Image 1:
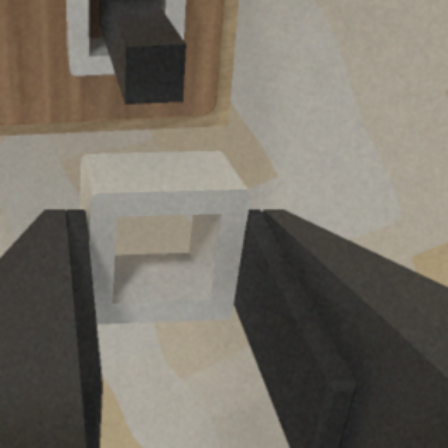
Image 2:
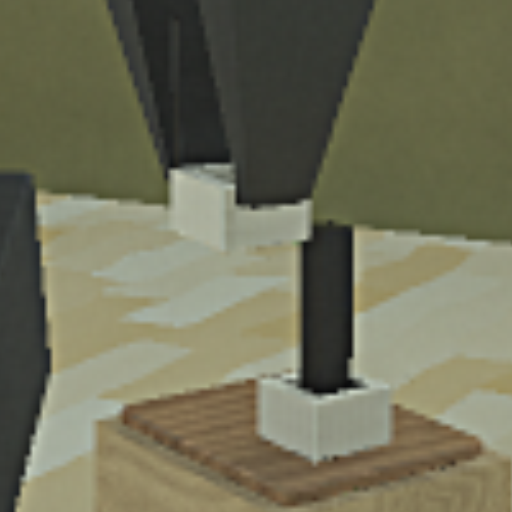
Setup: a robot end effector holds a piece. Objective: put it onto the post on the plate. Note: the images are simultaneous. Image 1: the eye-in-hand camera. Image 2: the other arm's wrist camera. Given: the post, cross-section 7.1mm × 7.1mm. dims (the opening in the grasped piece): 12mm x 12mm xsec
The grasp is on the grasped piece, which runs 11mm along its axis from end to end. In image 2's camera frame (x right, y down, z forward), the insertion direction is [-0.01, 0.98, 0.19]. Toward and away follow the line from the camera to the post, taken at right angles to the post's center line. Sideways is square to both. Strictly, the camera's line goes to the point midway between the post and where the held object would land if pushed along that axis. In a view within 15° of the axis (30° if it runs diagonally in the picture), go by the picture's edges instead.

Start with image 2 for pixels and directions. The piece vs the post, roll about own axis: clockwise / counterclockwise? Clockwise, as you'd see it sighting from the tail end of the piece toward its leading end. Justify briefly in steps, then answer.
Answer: Across its leading end, its midline runs from [195, 241] to [283, 229]
Matched to the post, that would run from [196, 241] to [282, 229]
So it's rolled about 2° clockwise
Final answer: clockwise
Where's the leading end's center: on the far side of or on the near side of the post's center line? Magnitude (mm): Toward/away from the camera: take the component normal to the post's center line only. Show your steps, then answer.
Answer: Image 2: leading end at [240, 235], post at [326, 226]
Image 1: leading end at [148, 215], post at [155, 74]
Let g be the gap along the axis, d the offset away from image 2's camera, and s the offset to the right in image 2
s ≈ -15.4 mm
In image 2 it looks -1.7 mm out along the axis: 0.98 g + 0.21 d + 0.01 s = -1.7
In image 1 it looks 15.7 mm out along the axis: 0.33 g - 0.83 d - 0.45 s = 15.7
Solving: g = 0.6 mm, d = -10.3 mm
Final answer: 10.3 mm to the near side
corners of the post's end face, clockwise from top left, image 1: [125, 46], [186, 44], [183, 102], [124, 104]
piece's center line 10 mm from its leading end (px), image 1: [163, 255]
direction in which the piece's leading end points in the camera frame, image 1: [-0.06, -0.49, 0.87]
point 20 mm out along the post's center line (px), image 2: [326, 117]
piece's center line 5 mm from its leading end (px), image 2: [240, 207]
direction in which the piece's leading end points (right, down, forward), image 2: [-0.03, 0.97, 0.23]
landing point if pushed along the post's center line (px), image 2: [240, 238]
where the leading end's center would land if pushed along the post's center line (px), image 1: [147, 213]
